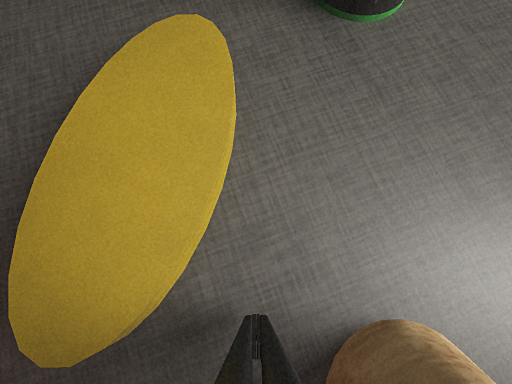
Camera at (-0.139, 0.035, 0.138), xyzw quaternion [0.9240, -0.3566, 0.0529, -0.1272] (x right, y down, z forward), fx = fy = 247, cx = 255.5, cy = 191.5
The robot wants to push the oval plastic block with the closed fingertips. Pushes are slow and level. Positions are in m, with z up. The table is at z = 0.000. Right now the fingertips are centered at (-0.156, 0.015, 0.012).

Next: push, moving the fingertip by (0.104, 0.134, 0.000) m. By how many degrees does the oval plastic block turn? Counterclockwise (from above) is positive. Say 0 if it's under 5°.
0
